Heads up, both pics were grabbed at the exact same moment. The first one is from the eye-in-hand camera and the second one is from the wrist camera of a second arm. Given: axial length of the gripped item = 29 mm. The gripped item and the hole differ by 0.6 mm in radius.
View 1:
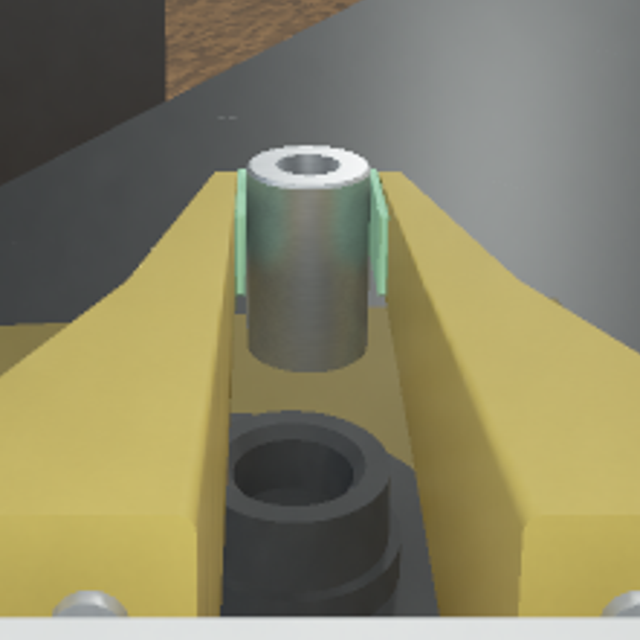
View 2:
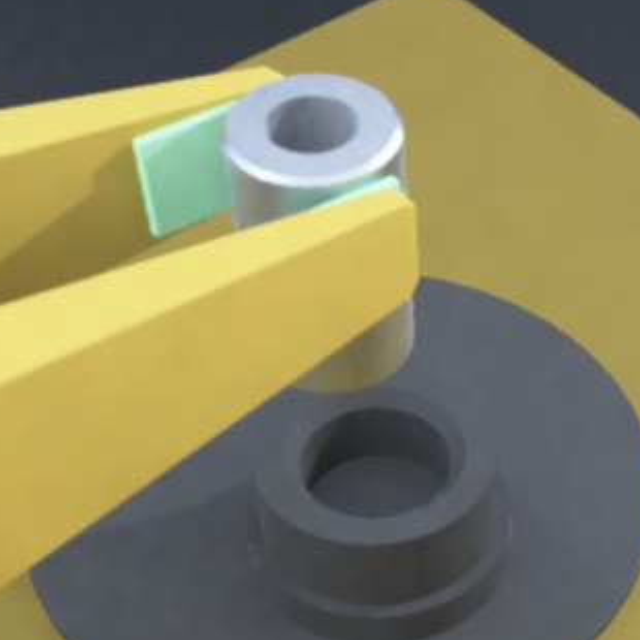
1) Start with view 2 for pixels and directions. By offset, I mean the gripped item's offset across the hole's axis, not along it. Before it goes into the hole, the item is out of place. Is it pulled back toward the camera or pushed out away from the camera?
Pulled back

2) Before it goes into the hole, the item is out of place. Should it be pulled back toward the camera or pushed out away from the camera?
Pushed out

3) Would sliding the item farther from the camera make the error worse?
No

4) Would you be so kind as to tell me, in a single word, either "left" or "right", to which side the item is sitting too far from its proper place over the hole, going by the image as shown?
left

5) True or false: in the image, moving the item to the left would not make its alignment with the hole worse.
False
